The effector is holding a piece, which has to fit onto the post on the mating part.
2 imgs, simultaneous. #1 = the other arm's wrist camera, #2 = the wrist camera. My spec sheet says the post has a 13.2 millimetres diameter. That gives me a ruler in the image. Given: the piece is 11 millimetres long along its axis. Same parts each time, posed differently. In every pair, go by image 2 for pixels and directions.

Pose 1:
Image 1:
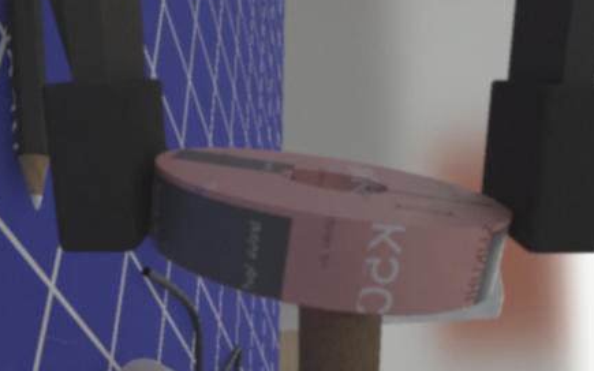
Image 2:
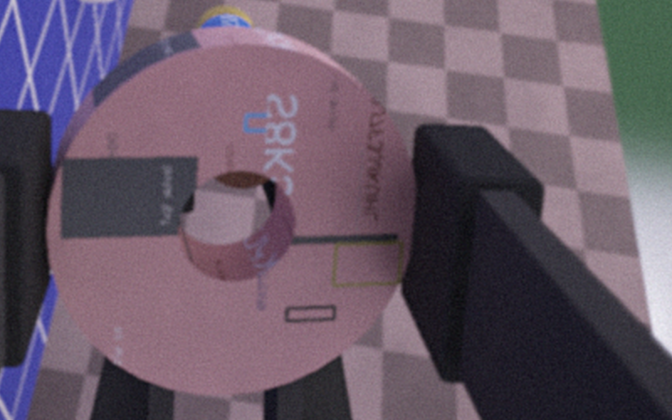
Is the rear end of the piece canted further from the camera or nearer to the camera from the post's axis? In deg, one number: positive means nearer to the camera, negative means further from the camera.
-1

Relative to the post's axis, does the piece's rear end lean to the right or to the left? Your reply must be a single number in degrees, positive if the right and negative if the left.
8

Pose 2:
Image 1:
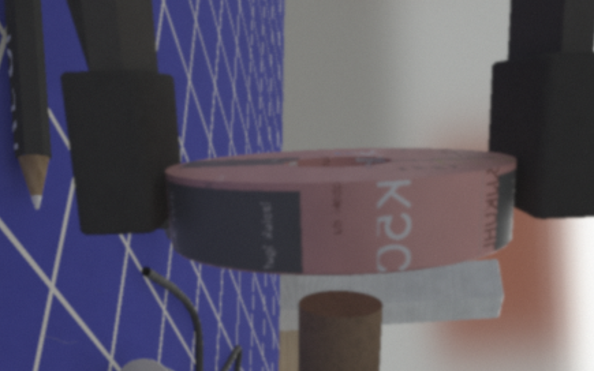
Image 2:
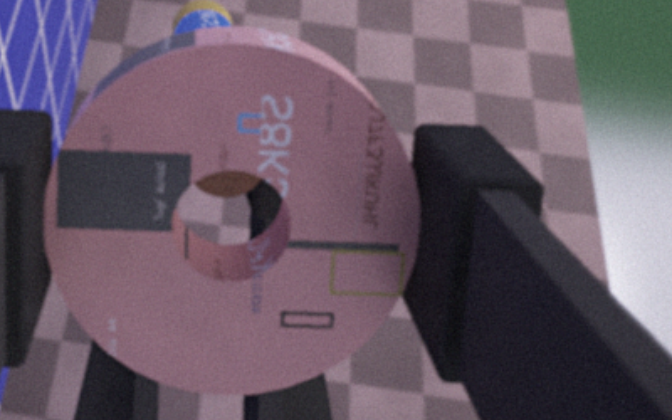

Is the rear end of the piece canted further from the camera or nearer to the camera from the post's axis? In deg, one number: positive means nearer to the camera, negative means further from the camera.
3

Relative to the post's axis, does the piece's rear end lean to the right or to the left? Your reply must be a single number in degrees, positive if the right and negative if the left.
-2

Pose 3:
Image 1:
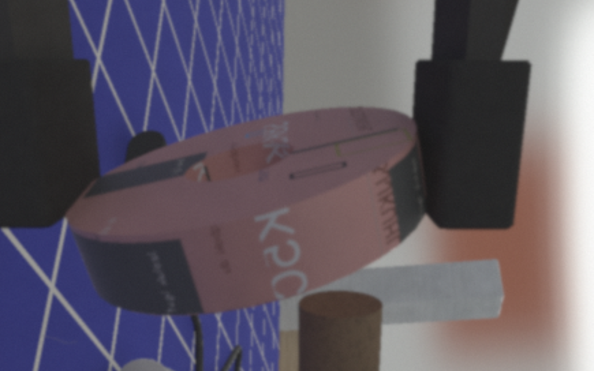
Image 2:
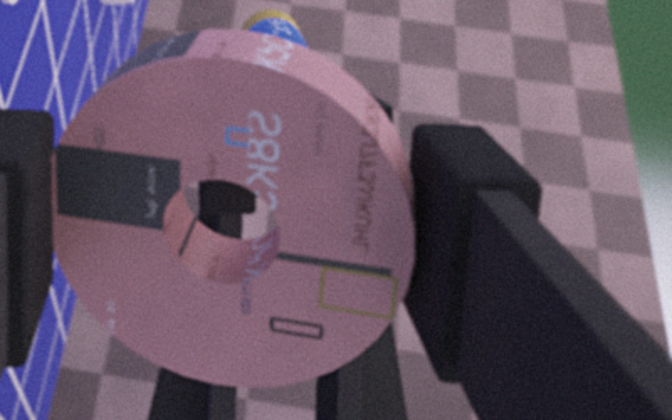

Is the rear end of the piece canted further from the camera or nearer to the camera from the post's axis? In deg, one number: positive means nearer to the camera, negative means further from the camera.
-4

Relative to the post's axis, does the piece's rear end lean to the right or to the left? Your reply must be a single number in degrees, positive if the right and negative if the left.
-15

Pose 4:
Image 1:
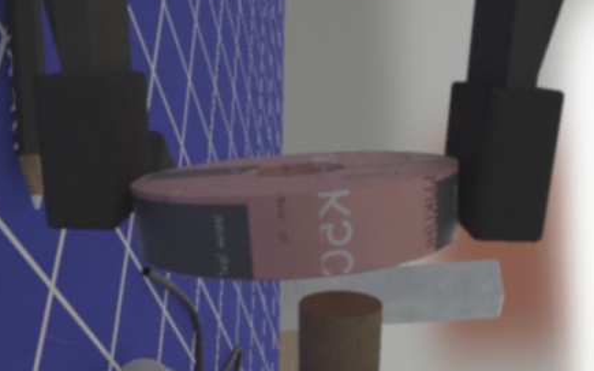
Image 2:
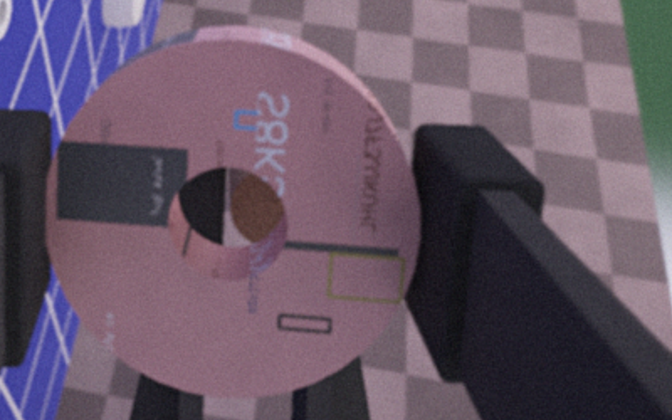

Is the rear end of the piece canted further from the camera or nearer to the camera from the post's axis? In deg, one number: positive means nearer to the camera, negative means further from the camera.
2

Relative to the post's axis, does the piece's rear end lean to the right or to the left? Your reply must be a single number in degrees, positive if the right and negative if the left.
-4
